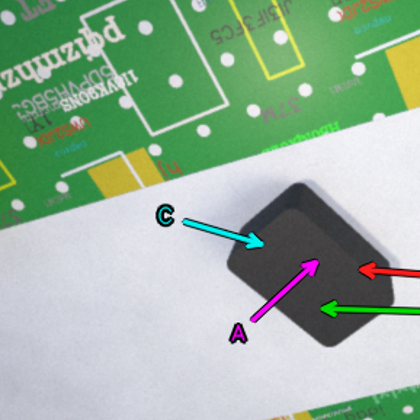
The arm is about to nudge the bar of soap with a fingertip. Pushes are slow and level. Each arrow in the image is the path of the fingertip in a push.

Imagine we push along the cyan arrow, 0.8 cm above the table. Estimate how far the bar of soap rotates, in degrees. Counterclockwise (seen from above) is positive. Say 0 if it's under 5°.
0
